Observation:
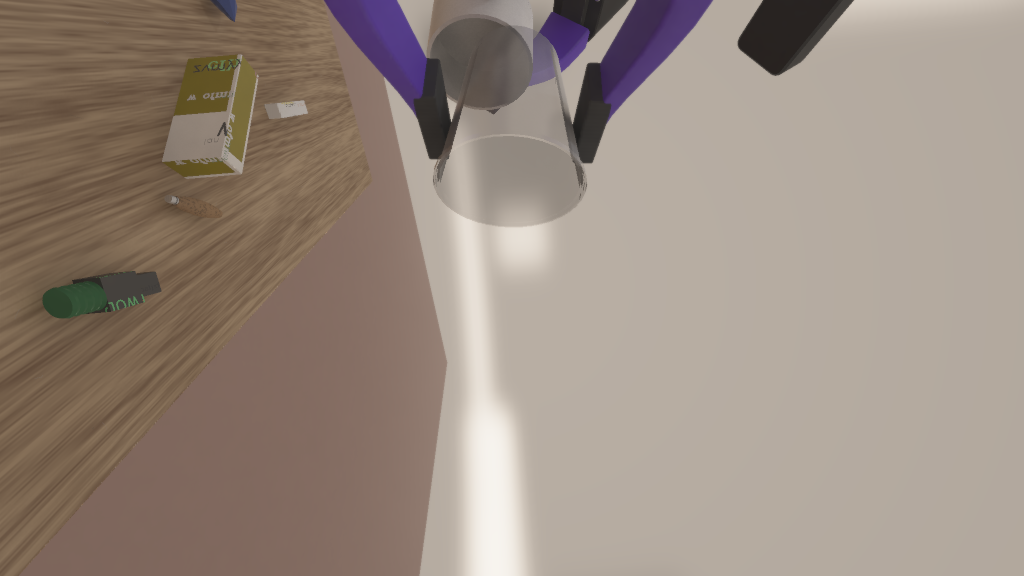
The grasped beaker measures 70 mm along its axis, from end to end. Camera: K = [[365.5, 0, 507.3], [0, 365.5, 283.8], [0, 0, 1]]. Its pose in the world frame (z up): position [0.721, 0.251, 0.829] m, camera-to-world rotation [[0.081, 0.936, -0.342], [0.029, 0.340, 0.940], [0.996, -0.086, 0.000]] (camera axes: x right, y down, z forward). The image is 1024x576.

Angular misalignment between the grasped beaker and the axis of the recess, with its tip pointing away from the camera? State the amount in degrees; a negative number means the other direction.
1
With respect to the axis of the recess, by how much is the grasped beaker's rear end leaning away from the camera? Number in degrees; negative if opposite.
-1
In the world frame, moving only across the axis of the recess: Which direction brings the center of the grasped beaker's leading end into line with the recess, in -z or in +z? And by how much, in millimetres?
16.9 mm -z
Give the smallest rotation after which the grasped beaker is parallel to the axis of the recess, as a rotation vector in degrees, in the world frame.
[0, 0, 1]
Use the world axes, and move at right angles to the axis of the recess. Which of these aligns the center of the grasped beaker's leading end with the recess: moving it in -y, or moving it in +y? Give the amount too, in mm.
1.0 mm -y
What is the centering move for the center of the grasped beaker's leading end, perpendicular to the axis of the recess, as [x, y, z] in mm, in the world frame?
[-1.8, -1.0, -16.9]
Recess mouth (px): [480, 68]
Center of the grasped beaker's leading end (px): [514, 70]
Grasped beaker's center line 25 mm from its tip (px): [512, 109]
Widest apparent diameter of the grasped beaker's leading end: 90 px
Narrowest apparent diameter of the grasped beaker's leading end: 81 px
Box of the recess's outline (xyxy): [429, 18, 529, 107]
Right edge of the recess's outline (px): [529, 72]
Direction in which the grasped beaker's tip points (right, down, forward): [0.03, -0.94, 0.35]
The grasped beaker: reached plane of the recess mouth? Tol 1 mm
Yes
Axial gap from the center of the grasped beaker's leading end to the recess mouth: 0.5 mm
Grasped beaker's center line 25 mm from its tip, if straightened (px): [513, 109]
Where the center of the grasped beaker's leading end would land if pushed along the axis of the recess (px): [514, 70]
